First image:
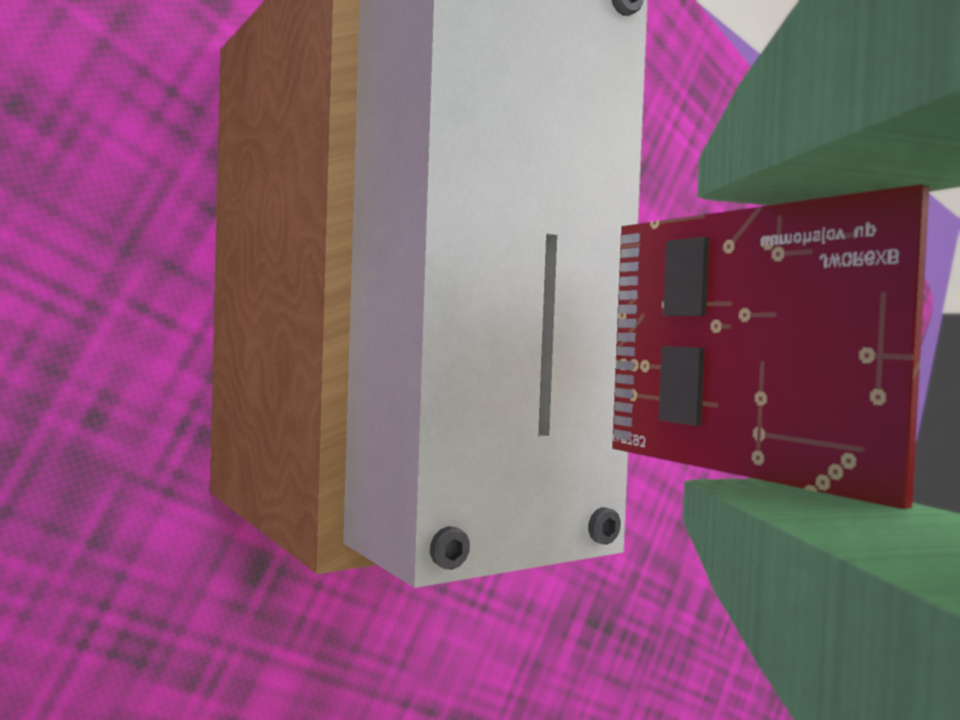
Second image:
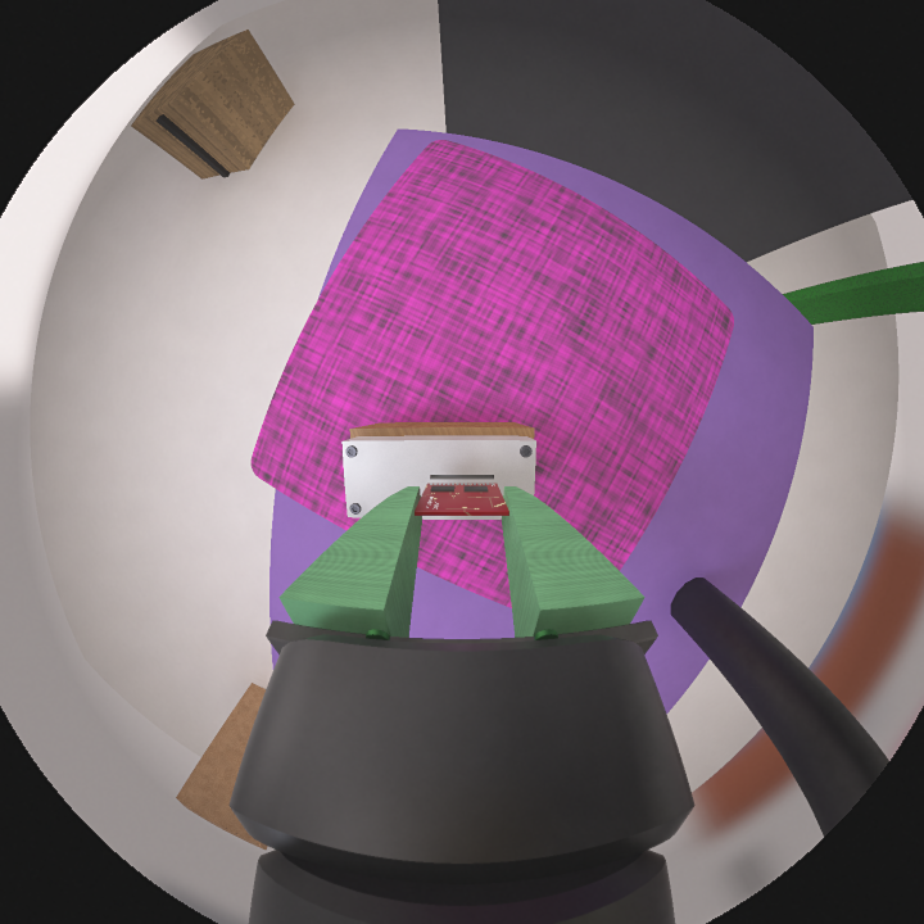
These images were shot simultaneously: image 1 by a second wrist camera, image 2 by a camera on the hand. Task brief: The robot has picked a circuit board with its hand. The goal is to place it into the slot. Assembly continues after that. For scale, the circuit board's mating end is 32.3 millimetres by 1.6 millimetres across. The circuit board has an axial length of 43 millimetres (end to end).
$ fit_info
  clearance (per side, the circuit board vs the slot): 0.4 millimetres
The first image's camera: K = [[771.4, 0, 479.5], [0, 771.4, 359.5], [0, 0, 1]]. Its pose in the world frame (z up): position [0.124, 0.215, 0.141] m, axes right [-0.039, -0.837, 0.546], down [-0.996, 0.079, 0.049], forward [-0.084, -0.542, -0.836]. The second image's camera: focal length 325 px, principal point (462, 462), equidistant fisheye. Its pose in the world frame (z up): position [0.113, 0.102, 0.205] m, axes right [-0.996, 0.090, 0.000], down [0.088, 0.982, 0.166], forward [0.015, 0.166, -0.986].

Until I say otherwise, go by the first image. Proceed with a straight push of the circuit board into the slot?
Yes. It's lined up and straight, so push it straight in.
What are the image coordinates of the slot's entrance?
(547, 335)
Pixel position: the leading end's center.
(619, 338)
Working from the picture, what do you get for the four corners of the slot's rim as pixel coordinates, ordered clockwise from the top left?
(546, 233), (557, 234), (549, 435), (538, 436)
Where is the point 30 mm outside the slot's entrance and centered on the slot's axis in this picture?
(689, 340)
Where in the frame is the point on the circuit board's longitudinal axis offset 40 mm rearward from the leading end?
(892, 347)
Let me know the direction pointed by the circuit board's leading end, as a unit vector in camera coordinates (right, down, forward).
[-0.55, -0.05, 0.84]
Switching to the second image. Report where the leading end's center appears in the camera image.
(462, 484)
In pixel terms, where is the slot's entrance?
(462, 477)
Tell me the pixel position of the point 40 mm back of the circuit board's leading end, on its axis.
(461, 511)
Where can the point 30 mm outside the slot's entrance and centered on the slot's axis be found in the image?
(462, 492)
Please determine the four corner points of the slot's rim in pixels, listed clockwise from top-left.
(430, 474), (494, 474), (494, 479), (430, 479)
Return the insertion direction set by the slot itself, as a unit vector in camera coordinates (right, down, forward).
[0.00, -0.17, 0.99]
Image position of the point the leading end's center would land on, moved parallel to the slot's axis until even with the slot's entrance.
(462, 477)
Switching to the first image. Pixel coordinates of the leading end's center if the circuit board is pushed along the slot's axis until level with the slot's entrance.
(548, 335)
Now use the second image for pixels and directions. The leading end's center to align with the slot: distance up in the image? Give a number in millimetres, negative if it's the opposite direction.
-0.1
